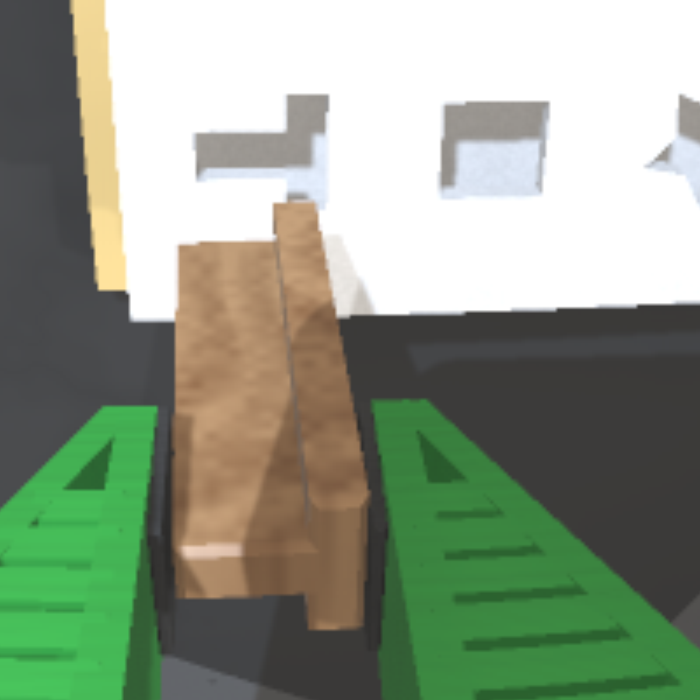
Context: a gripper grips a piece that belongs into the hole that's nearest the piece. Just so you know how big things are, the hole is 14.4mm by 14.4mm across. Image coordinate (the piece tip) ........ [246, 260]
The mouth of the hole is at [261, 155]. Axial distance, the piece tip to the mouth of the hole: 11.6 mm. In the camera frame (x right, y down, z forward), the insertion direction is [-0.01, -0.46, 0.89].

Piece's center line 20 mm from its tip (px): [255, 375]
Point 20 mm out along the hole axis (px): [264, 250]
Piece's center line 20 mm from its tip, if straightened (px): [247, 377]
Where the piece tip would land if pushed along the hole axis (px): [246, 206]
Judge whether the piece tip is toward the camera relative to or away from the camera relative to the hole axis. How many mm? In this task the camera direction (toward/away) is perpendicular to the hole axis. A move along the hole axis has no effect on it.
6.2 mm away
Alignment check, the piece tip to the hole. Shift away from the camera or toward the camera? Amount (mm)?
6.2 mm toward
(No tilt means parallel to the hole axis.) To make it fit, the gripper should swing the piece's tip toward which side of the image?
Right
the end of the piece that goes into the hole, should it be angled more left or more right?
right
